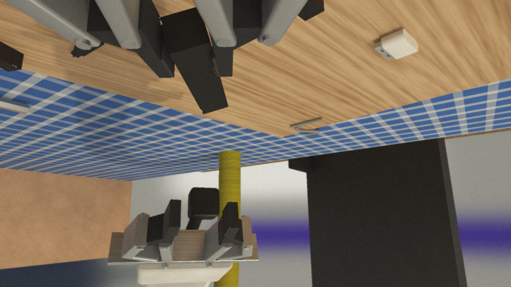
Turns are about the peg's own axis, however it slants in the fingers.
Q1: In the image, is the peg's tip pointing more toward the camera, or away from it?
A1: away
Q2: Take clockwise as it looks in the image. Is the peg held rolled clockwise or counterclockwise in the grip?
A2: counterclockwise
